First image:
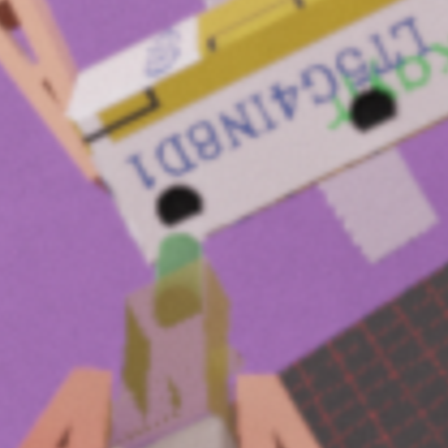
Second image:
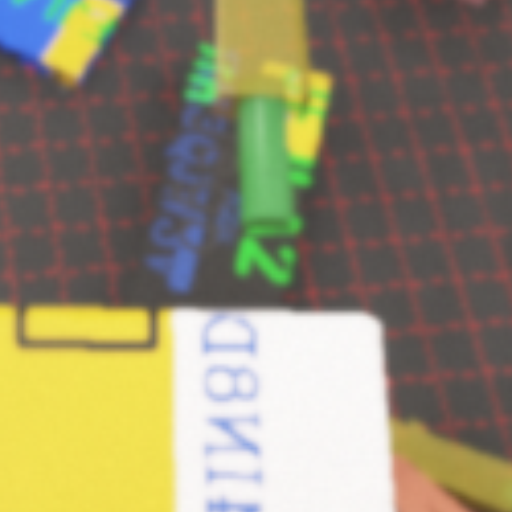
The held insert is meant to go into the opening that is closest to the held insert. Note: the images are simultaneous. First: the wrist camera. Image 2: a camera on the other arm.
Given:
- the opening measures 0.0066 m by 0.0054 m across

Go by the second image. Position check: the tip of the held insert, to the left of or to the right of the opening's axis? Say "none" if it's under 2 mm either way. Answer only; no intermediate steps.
none
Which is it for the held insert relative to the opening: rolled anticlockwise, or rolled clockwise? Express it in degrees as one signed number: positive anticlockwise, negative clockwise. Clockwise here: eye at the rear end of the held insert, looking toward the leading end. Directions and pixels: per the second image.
0
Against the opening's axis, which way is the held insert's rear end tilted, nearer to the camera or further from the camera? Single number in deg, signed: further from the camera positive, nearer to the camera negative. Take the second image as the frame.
0
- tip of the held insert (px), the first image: [179, 252]
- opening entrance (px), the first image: [179, 207]
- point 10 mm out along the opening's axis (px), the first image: [178, 233]
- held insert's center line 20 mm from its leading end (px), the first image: [177, 316]
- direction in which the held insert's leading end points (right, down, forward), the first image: [0.00, -0.20, 0.98]
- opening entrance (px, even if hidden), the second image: [274, 361]
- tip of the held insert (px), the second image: [268, 225]
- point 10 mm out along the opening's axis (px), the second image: [270, 274]
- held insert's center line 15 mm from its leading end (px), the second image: [262, 107]
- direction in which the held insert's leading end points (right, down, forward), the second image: [-0.04, 0.90, -0.43]
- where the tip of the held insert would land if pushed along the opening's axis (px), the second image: [274, 362]
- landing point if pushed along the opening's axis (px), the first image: [181, 209]
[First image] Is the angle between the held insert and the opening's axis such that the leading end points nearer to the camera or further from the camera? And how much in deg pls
0 degrees
